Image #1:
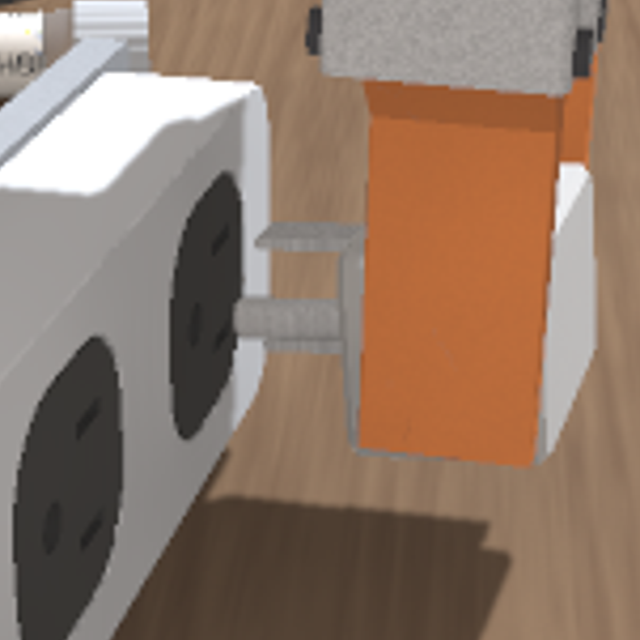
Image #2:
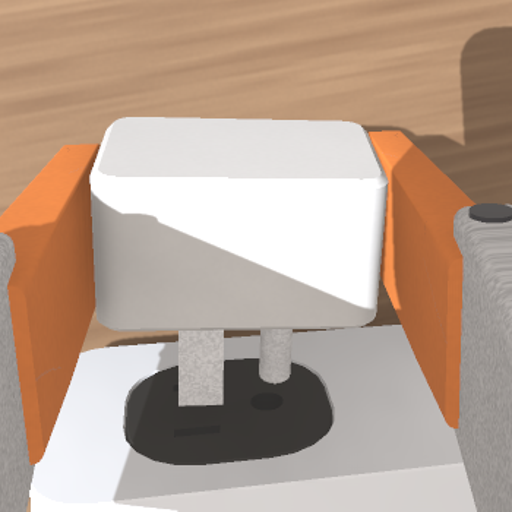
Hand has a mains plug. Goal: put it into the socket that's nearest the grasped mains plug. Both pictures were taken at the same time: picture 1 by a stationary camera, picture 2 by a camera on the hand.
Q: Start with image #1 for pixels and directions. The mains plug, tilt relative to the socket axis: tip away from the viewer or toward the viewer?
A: away
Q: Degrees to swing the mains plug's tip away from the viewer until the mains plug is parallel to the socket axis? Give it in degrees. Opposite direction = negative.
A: -4
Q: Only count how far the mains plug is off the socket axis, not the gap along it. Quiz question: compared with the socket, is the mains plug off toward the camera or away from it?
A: Toward it
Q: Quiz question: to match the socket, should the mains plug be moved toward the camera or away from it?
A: Away from it
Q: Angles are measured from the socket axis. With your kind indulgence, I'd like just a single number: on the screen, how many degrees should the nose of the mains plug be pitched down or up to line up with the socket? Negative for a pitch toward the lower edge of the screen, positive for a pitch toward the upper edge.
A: +5°
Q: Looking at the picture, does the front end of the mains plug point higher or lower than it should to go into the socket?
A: lower
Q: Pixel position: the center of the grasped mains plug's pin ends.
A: [253, 300]
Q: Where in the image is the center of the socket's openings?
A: [209, 305]
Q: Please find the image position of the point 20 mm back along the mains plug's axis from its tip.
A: [418, 304]
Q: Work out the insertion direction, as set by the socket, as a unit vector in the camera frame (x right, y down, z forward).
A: [-0.97, -0.11, 0.20]
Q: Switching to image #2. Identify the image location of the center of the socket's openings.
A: [229, 404]
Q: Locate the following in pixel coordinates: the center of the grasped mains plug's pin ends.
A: [235, 377]
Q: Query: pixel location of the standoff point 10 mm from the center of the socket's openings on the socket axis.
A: [227, 346]
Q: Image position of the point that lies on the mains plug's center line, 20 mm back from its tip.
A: [238, 260]
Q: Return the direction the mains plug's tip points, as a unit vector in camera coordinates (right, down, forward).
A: [-0.06, 0.93, 0.37]
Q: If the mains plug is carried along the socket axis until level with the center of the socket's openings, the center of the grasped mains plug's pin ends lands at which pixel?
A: [236, 409]
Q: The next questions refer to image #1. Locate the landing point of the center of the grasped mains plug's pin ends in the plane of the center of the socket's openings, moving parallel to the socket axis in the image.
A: [206, 295]
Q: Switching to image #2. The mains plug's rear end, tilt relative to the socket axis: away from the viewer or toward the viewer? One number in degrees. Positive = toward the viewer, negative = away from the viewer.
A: 6
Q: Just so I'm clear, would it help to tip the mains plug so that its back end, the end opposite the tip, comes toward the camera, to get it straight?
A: No
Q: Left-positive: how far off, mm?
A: -1 mm
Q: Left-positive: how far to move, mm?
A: 1 mm
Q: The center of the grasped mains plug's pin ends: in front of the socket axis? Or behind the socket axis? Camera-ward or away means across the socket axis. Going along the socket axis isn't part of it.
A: in front
